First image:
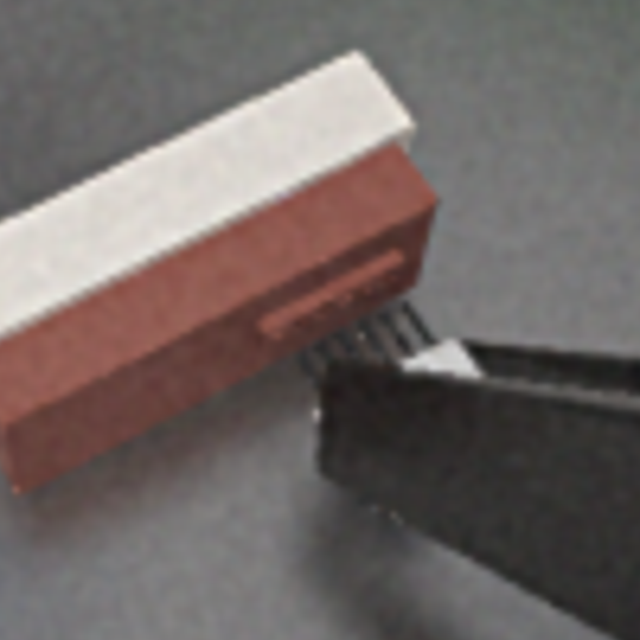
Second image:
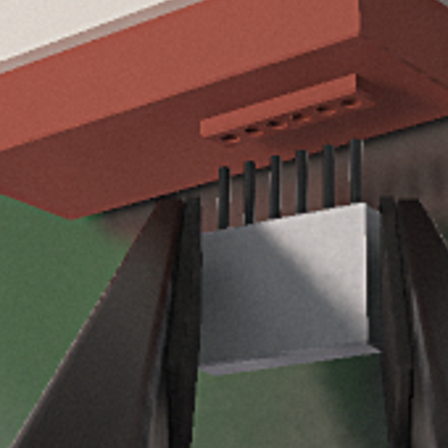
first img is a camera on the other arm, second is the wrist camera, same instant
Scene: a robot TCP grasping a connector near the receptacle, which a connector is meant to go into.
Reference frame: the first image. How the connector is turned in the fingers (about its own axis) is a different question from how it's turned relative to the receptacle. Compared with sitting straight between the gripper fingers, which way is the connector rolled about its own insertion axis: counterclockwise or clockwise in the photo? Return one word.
counterclockwise

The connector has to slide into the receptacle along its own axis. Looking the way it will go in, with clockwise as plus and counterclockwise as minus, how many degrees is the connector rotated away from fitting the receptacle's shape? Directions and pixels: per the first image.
+7°

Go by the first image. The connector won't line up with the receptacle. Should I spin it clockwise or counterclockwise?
Spin it 7° counterclockwise.
